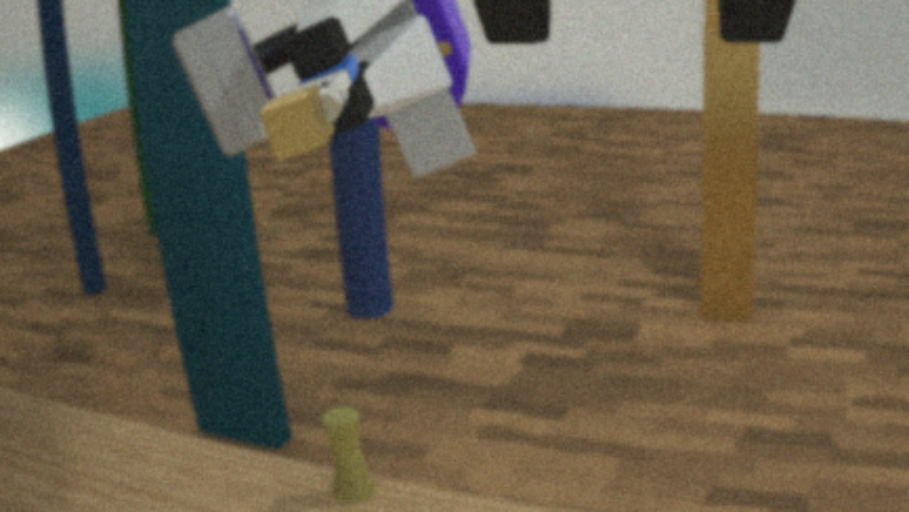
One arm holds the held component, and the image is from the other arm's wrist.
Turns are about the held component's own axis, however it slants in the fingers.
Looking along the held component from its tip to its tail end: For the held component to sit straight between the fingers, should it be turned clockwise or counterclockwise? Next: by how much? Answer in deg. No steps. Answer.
Counterclockwise, 5°
